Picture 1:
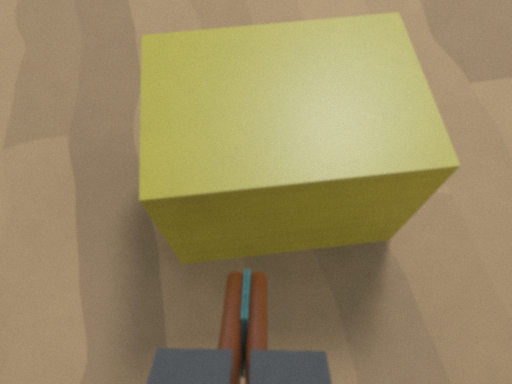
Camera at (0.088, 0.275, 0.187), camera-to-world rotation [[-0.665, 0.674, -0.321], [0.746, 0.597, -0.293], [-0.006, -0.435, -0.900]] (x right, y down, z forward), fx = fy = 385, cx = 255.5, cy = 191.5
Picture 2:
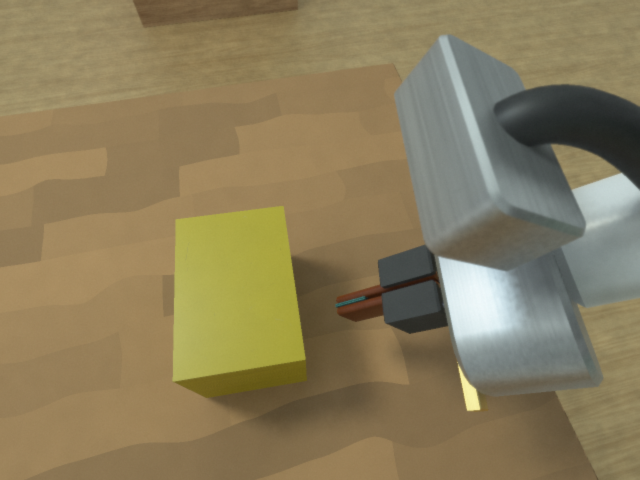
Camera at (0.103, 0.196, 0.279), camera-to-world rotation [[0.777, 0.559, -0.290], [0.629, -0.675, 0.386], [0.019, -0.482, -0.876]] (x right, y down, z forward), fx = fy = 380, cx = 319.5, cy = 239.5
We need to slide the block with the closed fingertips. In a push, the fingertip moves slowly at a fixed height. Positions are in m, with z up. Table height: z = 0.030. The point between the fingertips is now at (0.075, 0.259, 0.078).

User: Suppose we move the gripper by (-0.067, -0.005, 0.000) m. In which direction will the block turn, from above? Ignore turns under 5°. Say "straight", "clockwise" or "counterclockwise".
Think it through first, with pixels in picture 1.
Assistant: The push goes from (247, 296) to (369, 134).
In picture 1, it goes mostly up.
The center of mass is at (280, 149). Projected to the push's height, it's at (283, 124).
The push's line passes right of the center of mass.
Pushing up, right of the center of mass, turns it counterclockwise.
Answer: counterclockwise

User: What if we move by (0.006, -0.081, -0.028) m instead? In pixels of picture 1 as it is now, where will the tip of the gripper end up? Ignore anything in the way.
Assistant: (89, 185)

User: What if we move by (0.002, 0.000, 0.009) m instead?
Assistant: (242, 295)
